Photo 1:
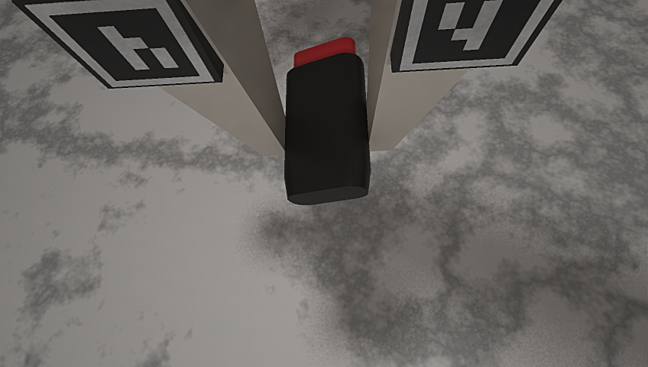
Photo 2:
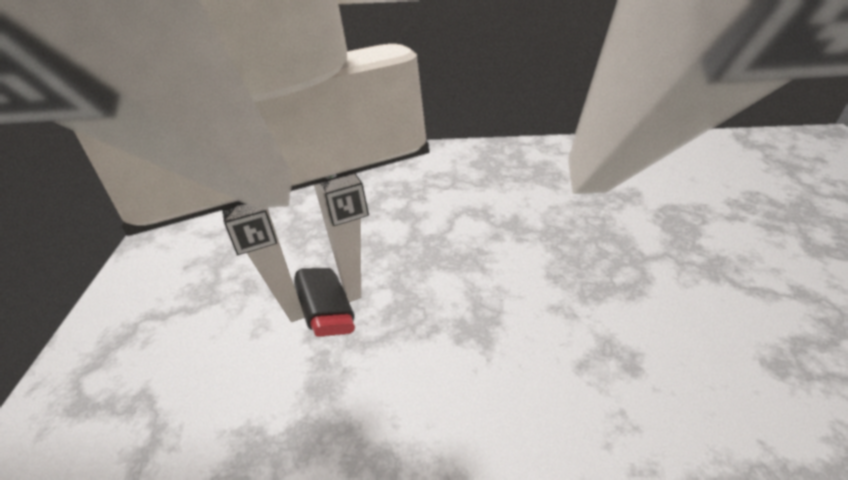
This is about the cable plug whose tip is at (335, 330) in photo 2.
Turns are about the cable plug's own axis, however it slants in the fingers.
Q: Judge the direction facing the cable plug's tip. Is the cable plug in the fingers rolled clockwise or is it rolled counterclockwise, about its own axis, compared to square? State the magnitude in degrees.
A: 20° clockwise
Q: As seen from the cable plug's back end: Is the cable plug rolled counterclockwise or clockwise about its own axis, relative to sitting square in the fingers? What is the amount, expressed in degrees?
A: 20° counterclockwise
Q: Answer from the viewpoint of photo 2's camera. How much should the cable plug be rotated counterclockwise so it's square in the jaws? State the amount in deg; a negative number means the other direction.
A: 20
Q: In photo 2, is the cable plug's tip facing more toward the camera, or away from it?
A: Toward
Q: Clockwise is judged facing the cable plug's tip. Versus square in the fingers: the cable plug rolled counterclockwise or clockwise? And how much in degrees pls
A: 20° clockwise
